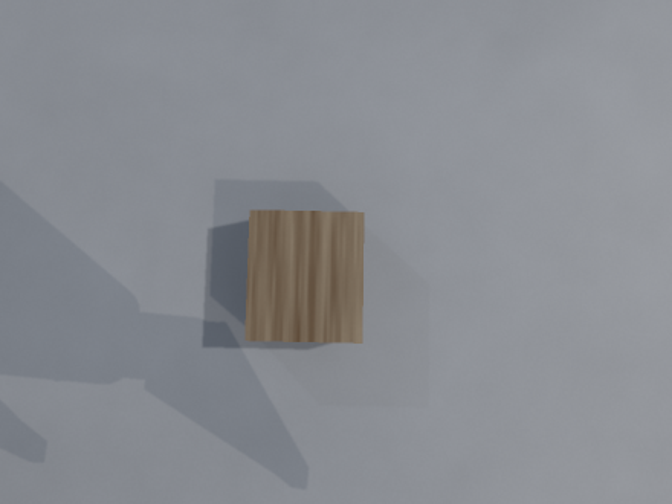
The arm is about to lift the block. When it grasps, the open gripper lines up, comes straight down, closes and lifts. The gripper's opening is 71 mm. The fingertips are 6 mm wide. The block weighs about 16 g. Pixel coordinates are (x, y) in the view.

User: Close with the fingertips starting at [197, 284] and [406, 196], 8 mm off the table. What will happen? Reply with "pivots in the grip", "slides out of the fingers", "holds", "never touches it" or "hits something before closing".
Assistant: holds
